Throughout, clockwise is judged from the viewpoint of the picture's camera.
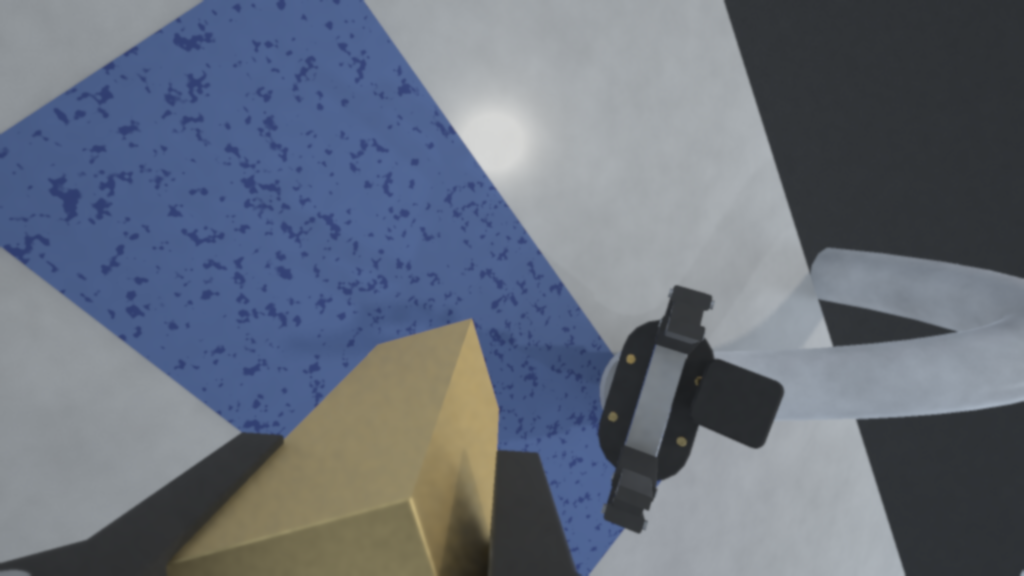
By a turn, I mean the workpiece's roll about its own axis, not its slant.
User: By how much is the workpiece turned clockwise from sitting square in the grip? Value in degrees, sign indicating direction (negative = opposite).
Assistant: -20

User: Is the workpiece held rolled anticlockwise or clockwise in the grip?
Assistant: Anticlockwise
